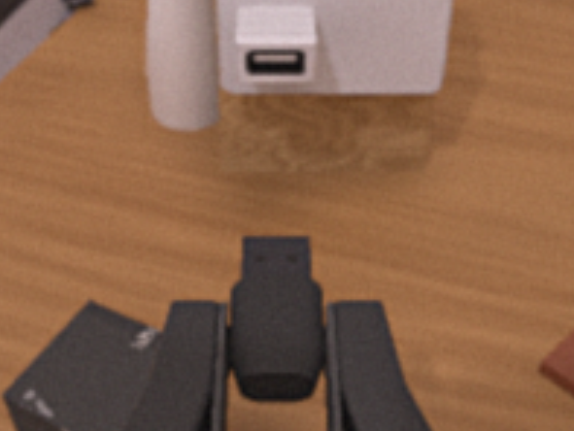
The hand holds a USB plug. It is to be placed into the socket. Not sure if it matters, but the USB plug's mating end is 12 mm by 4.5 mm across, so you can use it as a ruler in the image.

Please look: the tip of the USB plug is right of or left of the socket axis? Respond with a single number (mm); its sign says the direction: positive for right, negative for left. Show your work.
Tip at (276, 244), socket at (275, 62)
Gap along the axis ≈ 62.3 mm
Pushed straight in, it lands at (276, 62)
Its miss has a component of 0.3 px right
Scale that way ≈ 4.24 px/mm
Offset = 0.3 / 4.24 = 0.1 mm
Answer: +0.1

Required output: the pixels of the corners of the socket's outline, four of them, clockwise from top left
(249, 54), (302, 54), (301, 71), (250, 71)

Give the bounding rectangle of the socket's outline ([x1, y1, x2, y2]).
[249, 54, 302, 71]

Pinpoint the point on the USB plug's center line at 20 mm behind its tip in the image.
(276, 329)

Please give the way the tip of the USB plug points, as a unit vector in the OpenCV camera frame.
[0.00, -0.58, 0.81]
